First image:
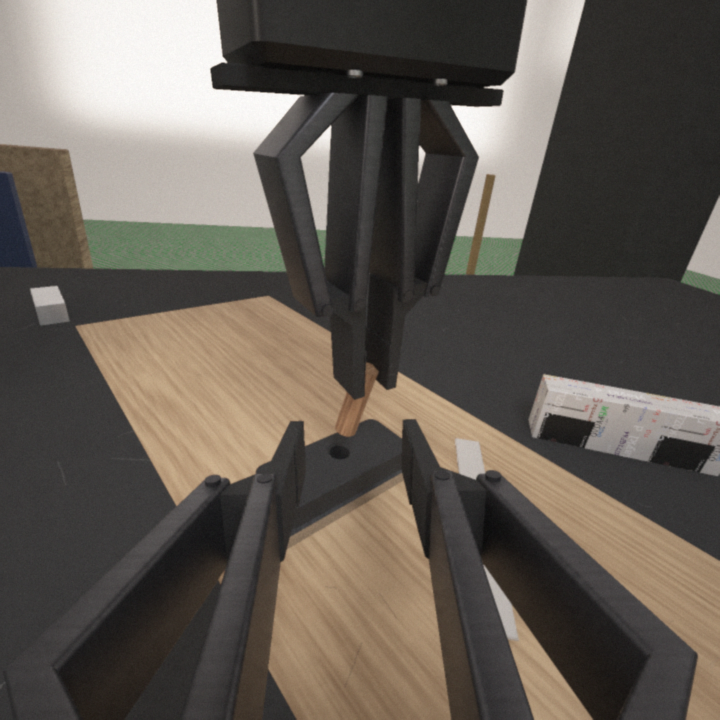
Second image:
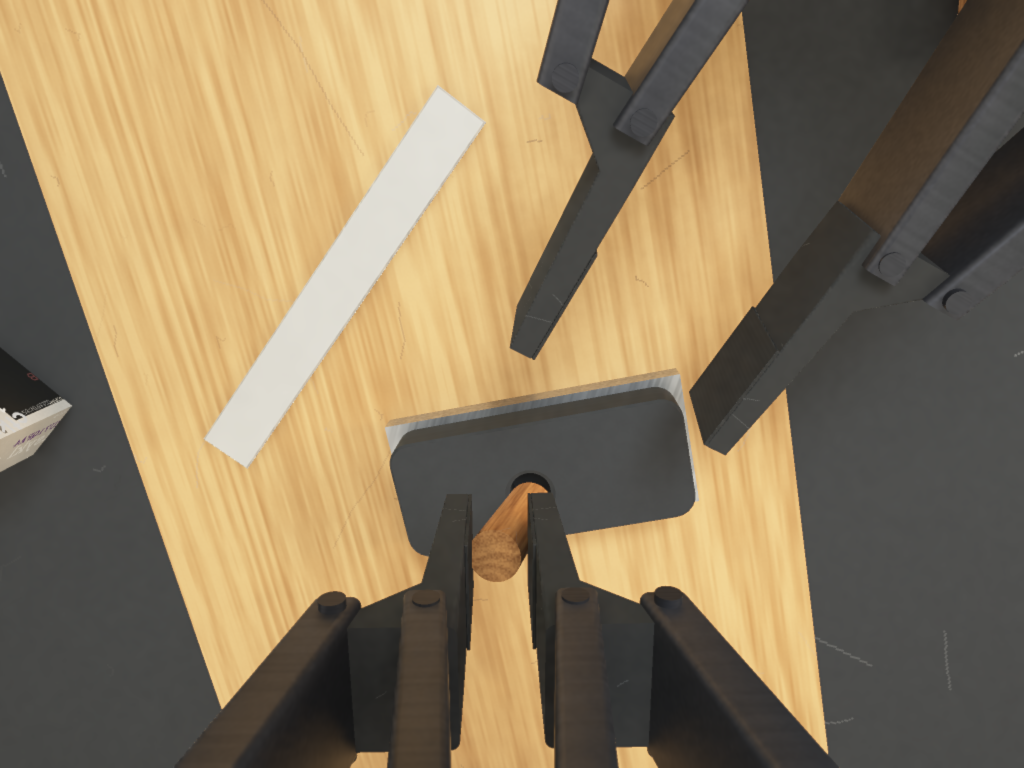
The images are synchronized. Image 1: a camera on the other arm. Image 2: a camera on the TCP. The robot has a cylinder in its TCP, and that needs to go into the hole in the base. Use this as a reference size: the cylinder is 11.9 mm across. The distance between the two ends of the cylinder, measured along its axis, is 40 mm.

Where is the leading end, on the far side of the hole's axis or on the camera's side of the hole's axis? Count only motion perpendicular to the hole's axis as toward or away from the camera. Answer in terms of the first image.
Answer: Camera's side
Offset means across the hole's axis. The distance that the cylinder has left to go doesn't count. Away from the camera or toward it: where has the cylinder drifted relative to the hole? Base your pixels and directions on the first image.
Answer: Toward it
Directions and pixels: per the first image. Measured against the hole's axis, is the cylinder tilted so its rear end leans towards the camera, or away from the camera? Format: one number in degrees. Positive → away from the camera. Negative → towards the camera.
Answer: -1
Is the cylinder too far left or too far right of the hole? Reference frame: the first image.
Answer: right
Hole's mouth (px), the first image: (339, 450)
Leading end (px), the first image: (345, 429)
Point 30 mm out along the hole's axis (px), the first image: (343, 407)
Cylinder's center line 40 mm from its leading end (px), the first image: (367, 368)
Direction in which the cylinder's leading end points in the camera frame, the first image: [-0.29, 0.84, 0.46]
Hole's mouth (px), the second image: (530, 493)
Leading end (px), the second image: (530, 503)
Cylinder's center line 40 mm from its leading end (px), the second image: (494, 556)
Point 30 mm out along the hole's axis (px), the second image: (527, 540)
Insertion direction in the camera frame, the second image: [0.05, -0.26, 0.96]
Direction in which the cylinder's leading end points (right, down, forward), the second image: [0.22, -0.13, 0.97]
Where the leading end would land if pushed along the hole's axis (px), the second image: (531, 477)
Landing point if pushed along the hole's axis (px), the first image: (342, 456)
